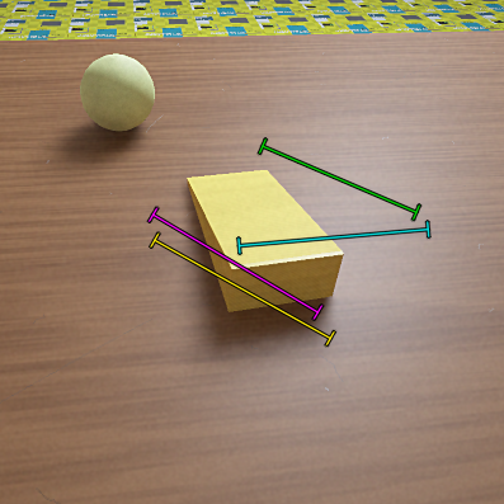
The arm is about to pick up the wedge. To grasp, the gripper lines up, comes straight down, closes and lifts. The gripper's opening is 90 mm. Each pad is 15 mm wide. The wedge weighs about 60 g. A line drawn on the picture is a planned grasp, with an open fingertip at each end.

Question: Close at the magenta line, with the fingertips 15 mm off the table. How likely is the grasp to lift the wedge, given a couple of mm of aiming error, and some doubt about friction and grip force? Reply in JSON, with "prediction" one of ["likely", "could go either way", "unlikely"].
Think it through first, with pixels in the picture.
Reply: Open fingertips: (153, 214) and (317, 312)
Way in: clear.
The fingers overlap it by 10 mm from their tips.
They meet a corner or a slope.
That's too steep for friction to hold.
Answer: {"prediction": "unlikely"}
